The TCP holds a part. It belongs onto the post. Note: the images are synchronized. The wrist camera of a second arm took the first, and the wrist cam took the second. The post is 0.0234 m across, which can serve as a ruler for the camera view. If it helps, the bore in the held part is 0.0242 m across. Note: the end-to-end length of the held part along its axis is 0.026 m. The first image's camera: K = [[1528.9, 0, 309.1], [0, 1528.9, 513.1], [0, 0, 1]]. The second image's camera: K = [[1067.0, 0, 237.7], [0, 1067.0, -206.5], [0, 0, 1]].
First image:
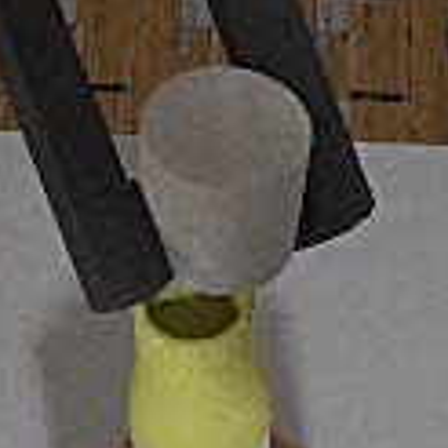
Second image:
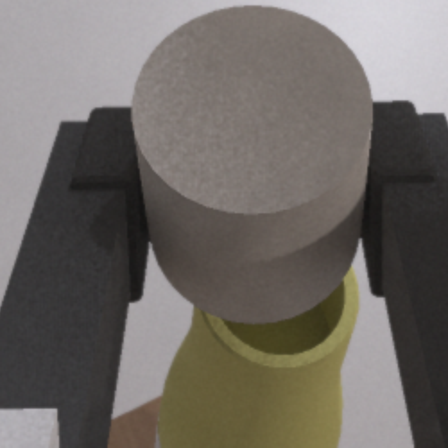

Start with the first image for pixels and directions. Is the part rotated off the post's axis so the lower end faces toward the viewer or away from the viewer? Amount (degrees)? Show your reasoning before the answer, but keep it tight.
Lower end at x=216, y=234
20 mm back along its center line: x=224, y=154
If it were straight, that would be at x=214, y=162
The difference has a component of 8.1 px away from the viewer
At about 4.72 px/mm, that's 8.1 / 4.72 = 1.7 mm
Its upper end leans asin(1.7 / 20) = 5° that way, so its lower end points toward the viewer
=> 5° toward

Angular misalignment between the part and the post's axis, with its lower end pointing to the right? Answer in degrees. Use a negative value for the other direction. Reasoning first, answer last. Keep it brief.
Lower end at x=216, y=234
20 mm back along its center line: x=224, y=154
If it were straight, that would be at x=214, y=162
The difference has a component of 10.2 px to the right
At about 5.95 px/mm, that's 10.2 / 5.95 = 1.7 mm
Its upper end leans asin(1.7 / 20) = 5° that way, so its lower end points to the left
=> -5

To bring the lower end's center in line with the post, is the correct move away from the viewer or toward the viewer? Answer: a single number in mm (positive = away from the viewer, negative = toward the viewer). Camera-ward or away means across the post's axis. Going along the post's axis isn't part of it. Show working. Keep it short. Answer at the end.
The first image: lower end at x=216, y=234, post at x=193, y=298
The second image: lower end at x=254, y=216, post at x=278, y=286
Let g be the gap along the axis, d the offset away from the first image's camera, and s the offset to the right in the first image
s ≈ 4.8 mm
In the first image it looks 11.1 mm out along the axis: 0.56 g + 0.83 d - 0.01 s = 11.1
In the second image it looks 7.4 mm out along the axis: 0.48 g - 0.86 d + 0.15 s = 7.4
Solving: g = 17.2 mm, d = 1.8 mm
=> -1.8
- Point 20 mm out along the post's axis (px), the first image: x=189, y=234
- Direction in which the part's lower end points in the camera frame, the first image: [-0.11, 0.52, 0.85]
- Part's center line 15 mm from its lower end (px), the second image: x=253, y=154
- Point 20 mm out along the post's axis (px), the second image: x=295, y=208
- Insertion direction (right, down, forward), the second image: [-0.09, 0.79, 0.60]
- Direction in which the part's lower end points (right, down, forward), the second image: [0.02, 0.77, 0.64]
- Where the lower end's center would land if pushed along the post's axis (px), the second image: x=242, y=283
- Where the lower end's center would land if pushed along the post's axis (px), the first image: x=218, y=289

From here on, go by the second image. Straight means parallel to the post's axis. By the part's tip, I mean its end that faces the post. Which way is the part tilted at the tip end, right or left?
Right

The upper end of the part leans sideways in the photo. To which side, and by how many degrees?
Left, 6°
